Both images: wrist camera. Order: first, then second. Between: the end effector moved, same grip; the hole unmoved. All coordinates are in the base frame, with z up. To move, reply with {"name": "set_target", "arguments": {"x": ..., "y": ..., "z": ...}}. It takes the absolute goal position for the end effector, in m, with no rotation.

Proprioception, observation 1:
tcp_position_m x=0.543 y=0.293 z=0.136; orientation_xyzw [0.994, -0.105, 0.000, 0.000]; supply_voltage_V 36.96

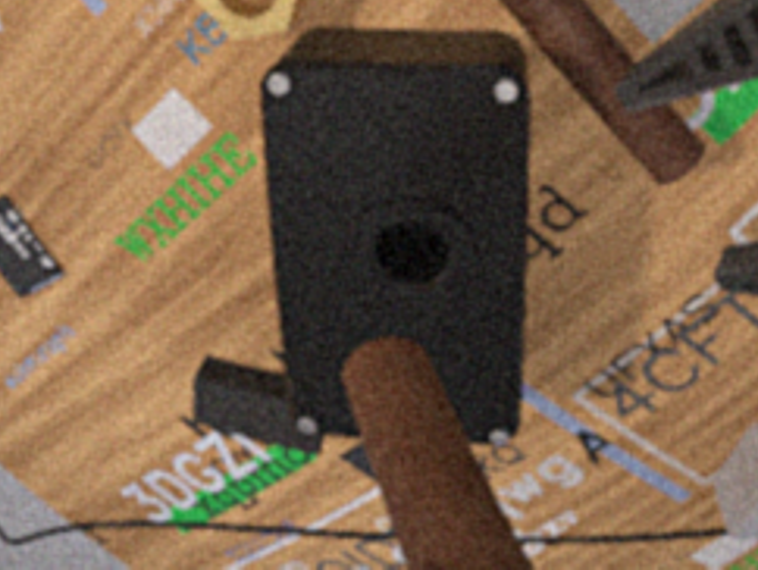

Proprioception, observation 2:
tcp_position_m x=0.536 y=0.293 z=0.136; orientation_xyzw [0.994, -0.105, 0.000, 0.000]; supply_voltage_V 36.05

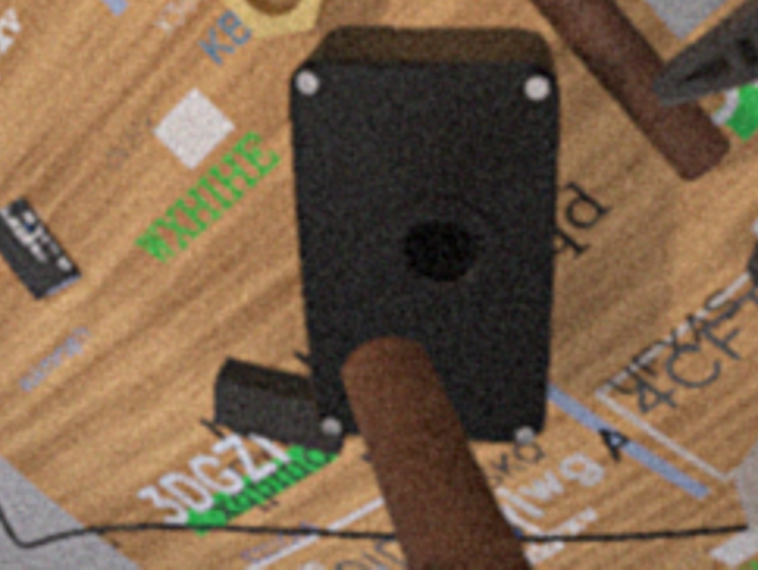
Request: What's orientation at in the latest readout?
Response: [0.994, -0.105, 0.000, 0.000]
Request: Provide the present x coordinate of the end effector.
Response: 0.536
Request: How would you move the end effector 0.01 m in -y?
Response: {"name": "set_target", "arguments": {"x": 0.536, "y": 0.283, "z": 0.136}}
